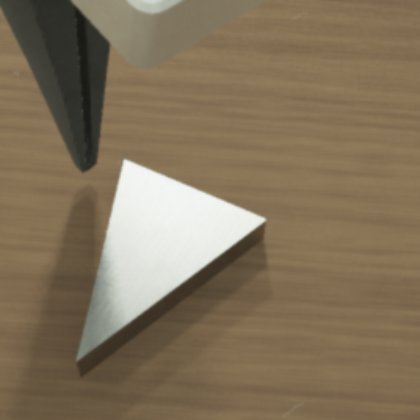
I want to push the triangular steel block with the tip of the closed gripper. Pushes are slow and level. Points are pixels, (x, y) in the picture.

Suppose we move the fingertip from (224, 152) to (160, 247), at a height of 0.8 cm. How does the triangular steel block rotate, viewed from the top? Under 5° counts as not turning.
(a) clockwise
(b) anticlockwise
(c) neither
c

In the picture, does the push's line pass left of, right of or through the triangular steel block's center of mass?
Through it

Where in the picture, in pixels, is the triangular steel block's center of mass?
(158, 251)
